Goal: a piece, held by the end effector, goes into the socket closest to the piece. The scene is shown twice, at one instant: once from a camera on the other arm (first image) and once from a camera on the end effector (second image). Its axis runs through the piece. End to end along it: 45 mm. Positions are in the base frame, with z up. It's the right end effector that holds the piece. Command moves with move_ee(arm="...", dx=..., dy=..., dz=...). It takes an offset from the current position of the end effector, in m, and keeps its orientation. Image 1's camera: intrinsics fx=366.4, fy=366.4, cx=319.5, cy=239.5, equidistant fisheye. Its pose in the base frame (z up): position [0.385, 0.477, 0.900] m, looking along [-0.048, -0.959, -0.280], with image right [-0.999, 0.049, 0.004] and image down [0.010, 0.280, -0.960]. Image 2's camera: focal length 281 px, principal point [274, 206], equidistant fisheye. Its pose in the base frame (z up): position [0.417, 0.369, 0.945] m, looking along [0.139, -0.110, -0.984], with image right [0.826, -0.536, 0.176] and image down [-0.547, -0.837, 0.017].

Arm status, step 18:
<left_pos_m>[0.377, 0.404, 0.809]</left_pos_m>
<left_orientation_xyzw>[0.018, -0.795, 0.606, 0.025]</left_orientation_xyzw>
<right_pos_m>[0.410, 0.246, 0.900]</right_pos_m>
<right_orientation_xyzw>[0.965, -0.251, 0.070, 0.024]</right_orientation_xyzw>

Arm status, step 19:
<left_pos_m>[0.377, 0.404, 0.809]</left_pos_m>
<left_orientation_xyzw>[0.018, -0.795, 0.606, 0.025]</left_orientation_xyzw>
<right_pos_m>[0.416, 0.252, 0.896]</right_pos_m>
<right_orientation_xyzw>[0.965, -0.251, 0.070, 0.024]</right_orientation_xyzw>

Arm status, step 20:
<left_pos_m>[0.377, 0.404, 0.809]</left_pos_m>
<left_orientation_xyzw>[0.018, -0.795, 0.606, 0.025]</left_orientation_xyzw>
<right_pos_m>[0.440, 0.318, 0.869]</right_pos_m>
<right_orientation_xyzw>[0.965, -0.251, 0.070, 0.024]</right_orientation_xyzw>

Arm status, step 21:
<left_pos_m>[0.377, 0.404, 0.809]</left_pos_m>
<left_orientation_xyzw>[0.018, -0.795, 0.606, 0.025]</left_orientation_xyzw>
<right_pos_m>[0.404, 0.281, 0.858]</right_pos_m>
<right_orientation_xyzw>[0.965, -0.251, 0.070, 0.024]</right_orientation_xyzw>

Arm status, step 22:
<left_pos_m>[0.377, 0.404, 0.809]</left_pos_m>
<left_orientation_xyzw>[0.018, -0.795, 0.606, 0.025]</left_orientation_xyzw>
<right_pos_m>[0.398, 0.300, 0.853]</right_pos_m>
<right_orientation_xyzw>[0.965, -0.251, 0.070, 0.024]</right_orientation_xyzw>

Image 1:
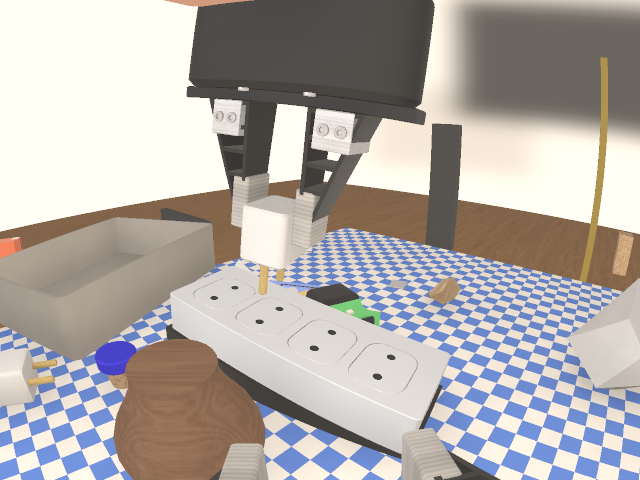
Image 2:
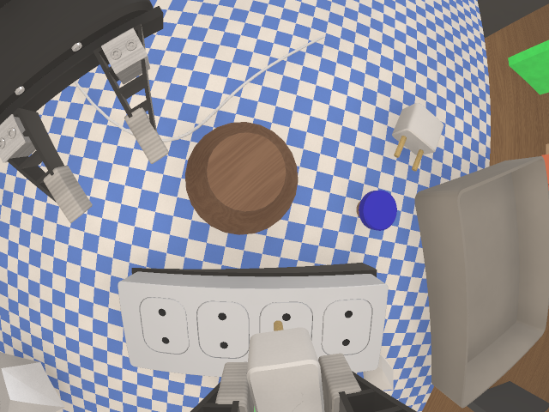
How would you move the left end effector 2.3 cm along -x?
move_ee(arm="left", dx=-0.023, dy=0.000, dz=0.000)

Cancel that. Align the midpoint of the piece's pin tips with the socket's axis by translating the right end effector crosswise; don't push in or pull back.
move_ee(arm="right", dx=0.000, dy=-0.008, dz=0.001)

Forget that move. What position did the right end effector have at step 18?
[0.410, 0.246, 0.900]
